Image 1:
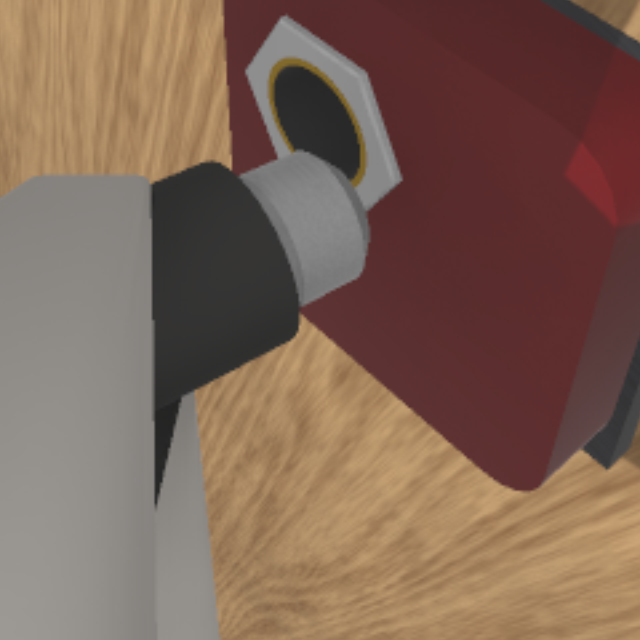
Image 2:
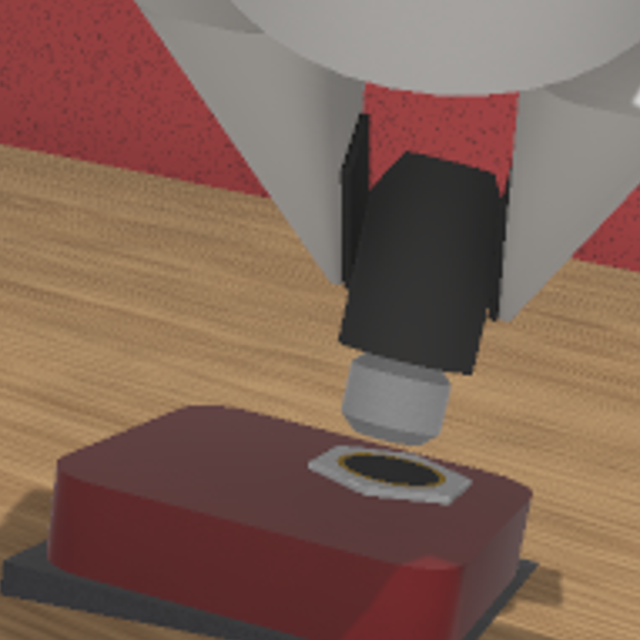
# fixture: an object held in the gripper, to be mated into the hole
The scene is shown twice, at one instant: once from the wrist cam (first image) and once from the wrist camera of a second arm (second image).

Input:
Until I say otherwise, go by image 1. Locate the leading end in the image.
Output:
(340, 208)
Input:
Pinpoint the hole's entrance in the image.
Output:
(316, 125)
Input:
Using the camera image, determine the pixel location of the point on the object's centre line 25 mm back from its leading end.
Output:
(162, 291)
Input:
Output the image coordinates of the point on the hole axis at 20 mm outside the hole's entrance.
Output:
(199, 191)
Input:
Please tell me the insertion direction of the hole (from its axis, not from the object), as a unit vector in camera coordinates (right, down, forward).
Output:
[0.68, -0.48, 0.55]
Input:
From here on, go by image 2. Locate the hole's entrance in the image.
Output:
(391, 469)
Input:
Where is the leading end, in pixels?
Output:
(387, 437)
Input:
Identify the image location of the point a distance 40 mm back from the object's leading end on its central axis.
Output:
(440, 206)
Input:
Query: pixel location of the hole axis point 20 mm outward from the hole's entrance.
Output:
(411, 364)
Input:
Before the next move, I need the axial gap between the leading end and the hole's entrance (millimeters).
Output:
9.8 mm
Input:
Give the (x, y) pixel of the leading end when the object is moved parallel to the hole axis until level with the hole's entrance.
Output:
(377, 490)
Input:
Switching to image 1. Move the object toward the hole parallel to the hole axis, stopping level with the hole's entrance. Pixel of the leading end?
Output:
(396, 173)
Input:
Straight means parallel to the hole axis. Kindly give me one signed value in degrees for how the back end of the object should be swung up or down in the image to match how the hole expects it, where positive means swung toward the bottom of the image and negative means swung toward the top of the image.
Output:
+6.5°
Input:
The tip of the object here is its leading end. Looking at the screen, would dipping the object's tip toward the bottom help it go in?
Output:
No
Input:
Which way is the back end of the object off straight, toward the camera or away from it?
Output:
Away from the camera, by 4.0°.
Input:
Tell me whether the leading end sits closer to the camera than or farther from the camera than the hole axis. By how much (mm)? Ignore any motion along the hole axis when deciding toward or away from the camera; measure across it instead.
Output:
closer, 11.2 mm
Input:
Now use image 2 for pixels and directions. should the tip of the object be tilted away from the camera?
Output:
yes
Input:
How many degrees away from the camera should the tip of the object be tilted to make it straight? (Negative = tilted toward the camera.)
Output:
7.2°
